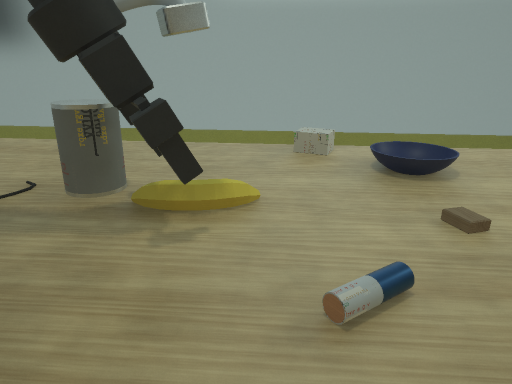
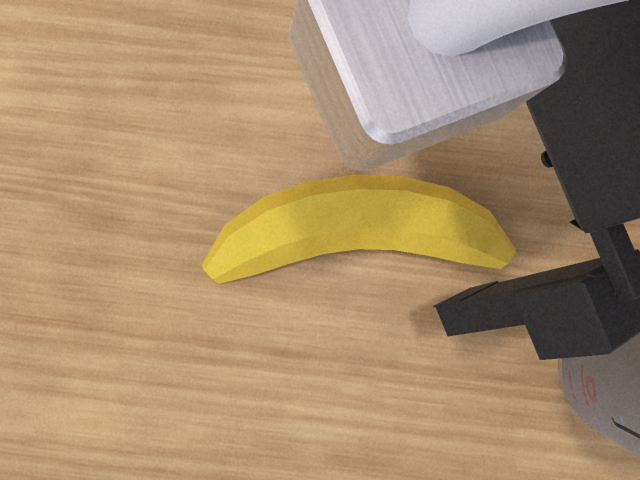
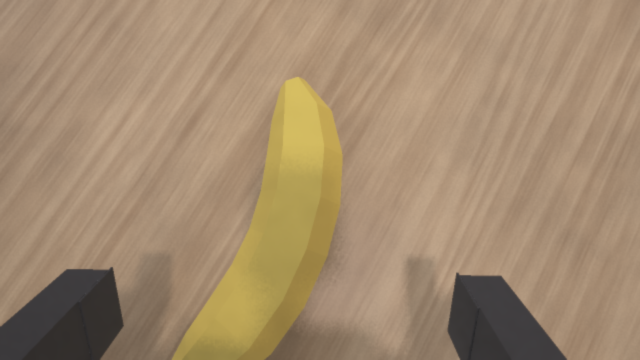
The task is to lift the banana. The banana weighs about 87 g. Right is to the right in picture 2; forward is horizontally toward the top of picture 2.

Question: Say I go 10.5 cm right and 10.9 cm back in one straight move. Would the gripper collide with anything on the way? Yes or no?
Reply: Yes
